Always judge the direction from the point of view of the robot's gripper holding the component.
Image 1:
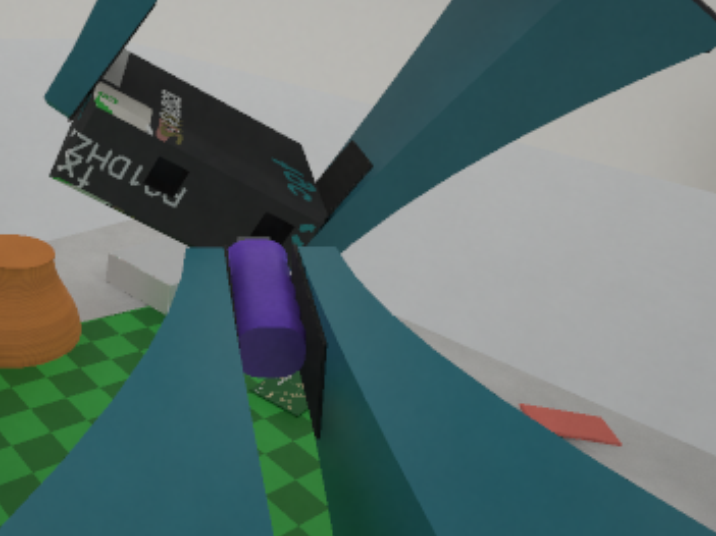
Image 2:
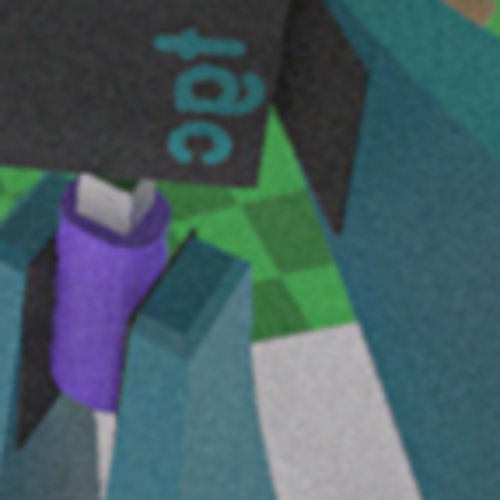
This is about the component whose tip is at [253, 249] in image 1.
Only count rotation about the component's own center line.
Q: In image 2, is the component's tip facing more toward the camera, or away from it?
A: Toward
